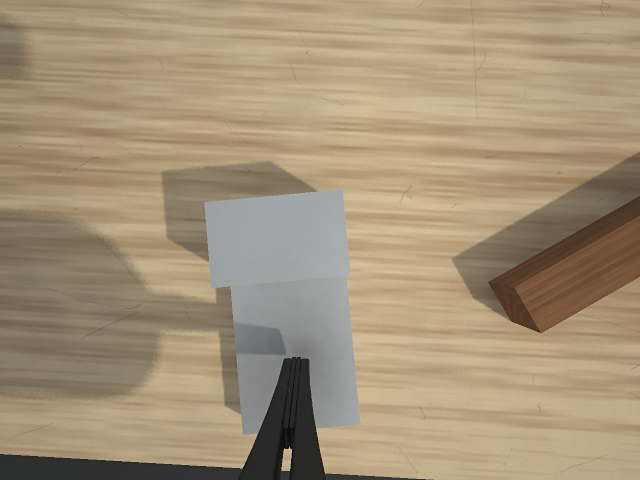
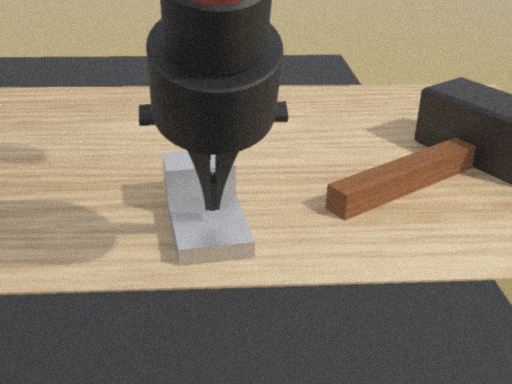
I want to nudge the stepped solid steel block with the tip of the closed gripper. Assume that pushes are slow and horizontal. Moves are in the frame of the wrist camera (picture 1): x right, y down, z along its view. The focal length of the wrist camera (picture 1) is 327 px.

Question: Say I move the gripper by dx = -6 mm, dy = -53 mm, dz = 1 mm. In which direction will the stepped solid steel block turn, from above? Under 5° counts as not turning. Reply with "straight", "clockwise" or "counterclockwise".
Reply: straight

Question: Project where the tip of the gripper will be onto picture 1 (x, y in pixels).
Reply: [283, 236]

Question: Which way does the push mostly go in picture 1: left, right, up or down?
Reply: up

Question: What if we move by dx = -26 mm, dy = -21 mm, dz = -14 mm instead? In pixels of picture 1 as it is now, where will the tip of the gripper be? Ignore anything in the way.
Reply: [223, 322]

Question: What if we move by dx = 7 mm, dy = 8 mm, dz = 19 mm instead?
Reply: [315, 367]
